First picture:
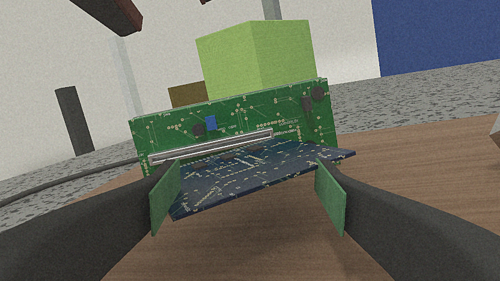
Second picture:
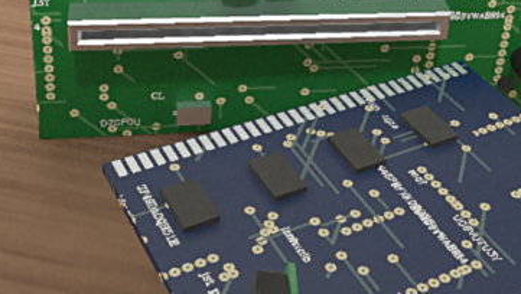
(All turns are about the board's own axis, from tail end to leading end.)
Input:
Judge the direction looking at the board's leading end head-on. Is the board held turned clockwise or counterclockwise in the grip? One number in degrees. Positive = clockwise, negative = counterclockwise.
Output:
13
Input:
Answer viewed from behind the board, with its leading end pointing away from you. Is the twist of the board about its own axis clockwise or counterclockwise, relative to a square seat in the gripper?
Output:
Counterclockwise
